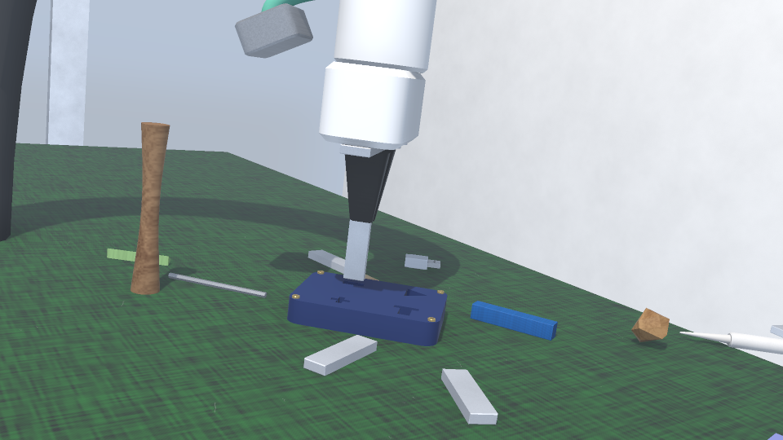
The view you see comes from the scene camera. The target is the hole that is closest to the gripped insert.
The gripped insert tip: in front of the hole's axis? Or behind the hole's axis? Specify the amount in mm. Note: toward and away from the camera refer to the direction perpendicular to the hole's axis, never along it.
Hard to tell from this view: somewhere between 8.0 mm in front and 3.0 mm behind. I'd look again from closer, or from another side.

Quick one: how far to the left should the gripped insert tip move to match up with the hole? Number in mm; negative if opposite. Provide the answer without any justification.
0.0

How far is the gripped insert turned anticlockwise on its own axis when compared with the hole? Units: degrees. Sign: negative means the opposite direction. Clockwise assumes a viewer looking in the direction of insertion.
0

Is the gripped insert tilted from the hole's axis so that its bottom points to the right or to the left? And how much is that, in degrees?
0°

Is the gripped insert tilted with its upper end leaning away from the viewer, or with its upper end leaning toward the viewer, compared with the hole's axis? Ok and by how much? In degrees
0°

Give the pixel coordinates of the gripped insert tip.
(354, 278)

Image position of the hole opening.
(353, 283)

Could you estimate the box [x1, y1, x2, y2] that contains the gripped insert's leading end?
[343, 276, 364, 281]

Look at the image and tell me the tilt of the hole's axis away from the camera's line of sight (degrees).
74

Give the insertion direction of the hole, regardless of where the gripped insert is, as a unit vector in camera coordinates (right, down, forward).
[-0.12, 0.98, 0.18]

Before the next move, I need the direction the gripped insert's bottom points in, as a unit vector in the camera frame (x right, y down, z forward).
[-0.12, 0.98, 0.18]

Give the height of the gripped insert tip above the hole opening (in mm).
3.7

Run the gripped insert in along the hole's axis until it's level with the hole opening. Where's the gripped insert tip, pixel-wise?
(353, 283)

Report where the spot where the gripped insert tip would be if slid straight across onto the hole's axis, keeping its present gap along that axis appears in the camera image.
(354, 278)
